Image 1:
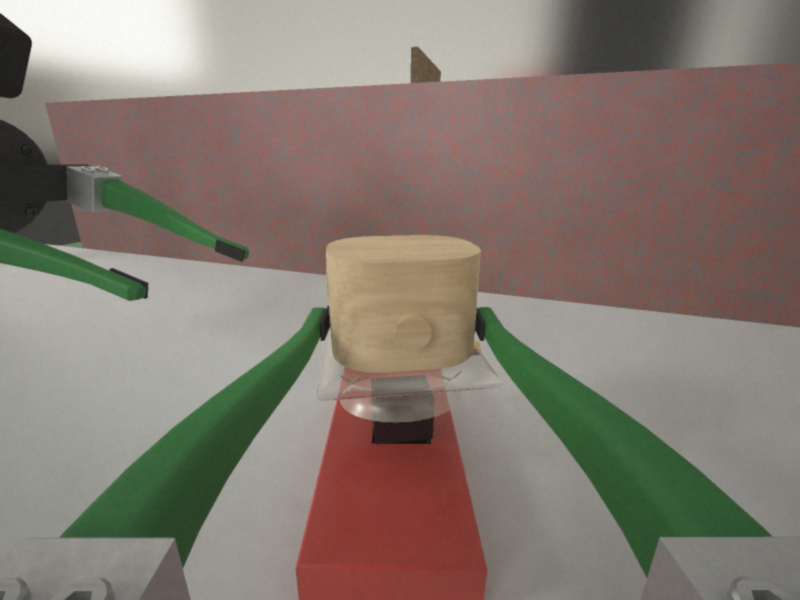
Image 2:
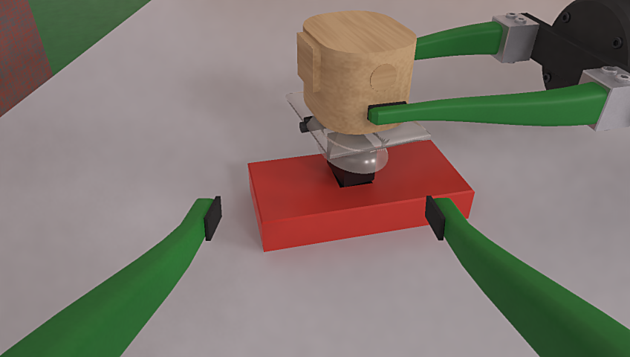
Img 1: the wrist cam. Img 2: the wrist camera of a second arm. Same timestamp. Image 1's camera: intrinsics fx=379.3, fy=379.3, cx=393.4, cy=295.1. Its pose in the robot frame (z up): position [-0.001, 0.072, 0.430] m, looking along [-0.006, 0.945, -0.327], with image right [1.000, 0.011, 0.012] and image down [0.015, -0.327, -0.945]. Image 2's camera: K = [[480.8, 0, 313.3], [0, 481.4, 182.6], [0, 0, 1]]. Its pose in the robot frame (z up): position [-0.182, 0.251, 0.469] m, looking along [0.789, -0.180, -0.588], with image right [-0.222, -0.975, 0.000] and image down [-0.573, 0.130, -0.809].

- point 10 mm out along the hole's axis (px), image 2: [350, 155]
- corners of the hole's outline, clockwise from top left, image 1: [373, 415], [427, 416], [431, 444], [371, 443]
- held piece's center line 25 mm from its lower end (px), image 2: [352, 127]
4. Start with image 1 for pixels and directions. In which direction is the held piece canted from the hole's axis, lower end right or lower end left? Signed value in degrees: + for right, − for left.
1
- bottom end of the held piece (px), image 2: [349, 172]
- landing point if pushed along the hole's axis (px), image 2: [349, 172]
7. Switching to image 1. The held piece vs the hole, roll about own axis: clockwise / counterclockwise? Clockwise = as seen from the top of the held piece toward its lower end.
counterclockwise
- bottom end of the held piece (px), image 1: [401, 428]
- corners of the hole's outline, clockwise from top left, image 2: [328, 163], [358, 158], [372, 183], [339, 187]
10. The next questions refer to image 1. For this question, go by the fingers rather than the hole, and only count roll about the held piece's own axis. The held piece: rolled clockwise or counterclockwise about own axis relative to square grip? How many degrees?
7° counterclockwise
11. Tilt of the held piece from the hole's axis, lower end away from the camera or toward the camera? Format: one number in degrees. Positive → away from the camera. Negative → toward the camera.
0
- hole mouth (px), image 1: [401, 429]
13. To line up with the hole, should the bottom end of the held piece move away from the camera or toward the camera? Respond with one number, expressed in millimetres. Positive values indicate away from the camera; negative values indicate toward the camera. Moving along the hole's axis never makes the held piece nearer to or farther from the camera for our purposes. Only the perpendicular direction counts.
0.0
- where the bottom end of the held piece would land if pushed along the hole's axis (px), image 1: [401, 429]
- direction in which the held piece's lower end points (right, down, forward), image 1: [0.00, 0.95, 0.33]
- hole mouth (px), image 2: [349, 172]
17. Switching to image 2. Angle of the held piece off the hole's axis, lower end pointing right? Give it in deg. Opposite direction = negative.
0
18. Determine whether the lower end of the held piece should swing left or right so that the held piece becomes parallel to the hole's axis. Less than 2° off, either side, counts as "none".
none
